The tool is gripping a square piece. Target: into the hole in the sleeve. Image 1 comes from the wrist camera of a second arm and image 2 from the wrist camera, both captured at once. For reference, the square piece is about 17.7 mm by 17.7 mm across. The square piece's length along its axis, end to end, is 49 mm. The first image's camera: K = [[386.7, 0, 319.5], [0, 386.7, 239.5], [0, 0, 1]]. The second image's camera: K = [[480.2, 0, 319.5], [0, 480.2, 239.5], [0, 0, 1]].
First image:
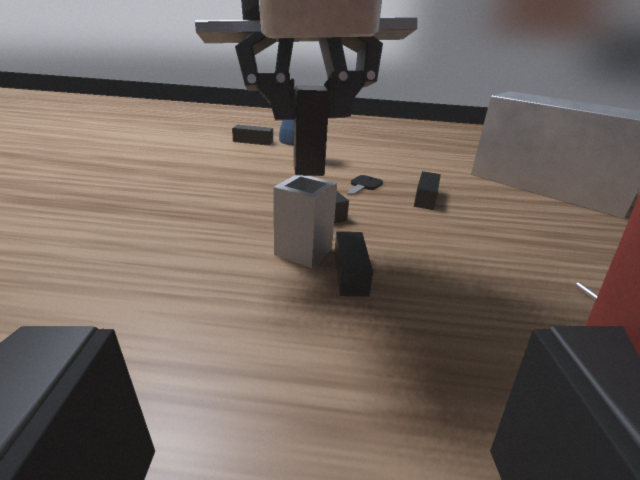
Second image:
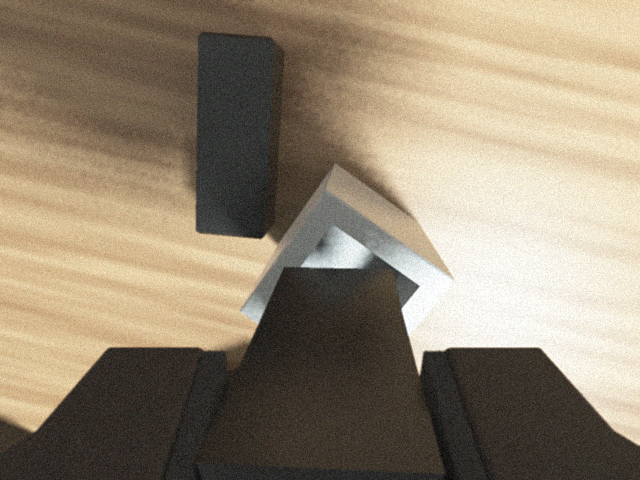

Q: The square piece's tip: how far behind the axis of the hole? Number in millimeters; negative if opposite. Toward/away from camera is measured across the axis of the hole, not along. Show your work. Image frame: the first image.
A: The first image: tip at x=308, y=171, hole at x=306, y=184
The second image: tip at x=336, y=315, hole at x=344, y=296
Let g be the gap along the axis, d the offset away from the first image's camera, and s the offset to the right in the first image
s ≈ 1.2 mm
In the first image it looks 8.2 mm out along the axis: 0.93 g + 0.37 d = 8.2
In the second image it looks 3.2 mm out along the axis: 0.36 g + 0.93 d - 0.07 s = 3.2
Solving: g = 8.8 mm, d = 0.1 mm
Answer: +0.1
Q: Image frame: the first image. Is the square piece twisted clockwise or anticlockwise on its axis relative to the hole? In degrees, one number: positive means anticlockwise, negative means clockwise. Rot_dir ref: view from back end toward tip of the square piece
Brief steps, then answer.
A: Across its tip, its midline runs from x=295, y=171 to x=321, y=171
Matched to the hole, that would run from x=297, y=168 to x=319, y=173
So it's rolled about 35° anticlockwise
Answer: +35
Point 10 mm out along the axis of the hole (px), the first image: x=306, y=169
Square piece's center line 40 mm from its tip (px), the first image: x=311, y=103
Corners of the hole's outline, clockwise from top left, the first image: x=283, y=185, x=300, y=176, x=327, y=183, x=312, y=193
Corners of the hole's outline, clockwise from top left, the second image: x=332, y=223, x=420, y=286, x=356, y=364, x=271, y=307
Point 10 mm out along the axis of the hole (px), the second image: x=343, y=318
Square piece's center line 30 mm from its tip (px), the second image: x=328, y=423
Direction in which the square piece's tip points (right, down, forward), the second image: [0.06, -0.25, 0.97]
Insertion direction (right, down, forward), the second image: [0.06, -0.25, 0.97]
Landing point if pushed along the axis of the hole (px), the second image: x=338, y=297
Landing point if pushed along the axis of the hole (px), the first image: x=308, y=184
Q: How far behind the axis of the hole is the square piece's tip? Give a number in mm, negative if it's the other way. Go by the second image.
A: +0.1
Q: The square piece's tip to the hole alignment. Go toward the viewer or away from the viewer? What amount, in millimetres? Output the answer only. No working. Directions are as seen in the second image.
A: Toward, 0.1 mm
